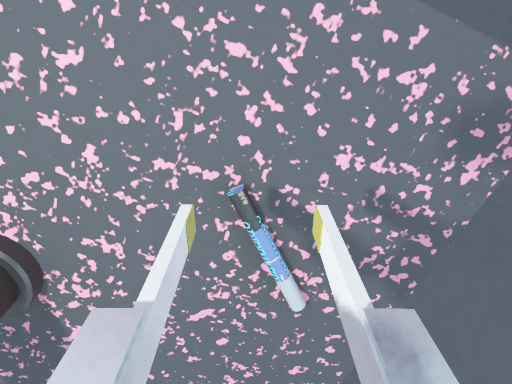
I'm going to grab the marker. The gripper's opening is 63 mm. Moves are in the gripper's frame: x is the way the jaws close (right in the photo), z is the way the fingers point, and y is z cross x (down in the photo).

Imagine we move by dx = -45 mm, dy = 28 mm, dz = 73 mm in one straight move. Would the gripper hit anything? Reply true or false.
false

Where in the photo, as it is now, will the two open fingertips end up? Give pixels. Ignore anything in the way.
(156, 202) and (237, 203)

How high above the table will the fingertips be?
27 mm

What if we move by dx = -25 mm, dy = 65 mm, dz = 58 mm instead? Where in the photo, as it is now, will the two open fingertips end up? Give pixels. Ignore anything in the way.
(182, 253) and (263, 253)

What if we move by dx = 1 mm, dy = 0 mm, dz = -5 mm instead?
(194, 222) and (316, 223)

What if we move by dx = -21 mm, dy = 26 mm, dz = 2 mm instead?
(162, 255) and (272, 256)

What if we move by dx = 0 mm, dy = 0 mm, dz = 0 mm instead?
(194, 218) and (313, 218)

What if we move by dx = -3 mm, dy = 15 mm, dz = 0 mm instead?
(191, 241) and (305, 242)

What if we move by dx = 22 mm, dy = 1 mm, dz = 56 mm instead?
(241, 179) and (331, 179)

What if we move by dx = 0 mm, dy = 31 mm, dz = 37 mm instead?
(207, 230) and (300, 230)

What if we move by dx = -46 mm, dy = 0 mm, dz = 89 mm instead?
(156, 161) and (236, 161)
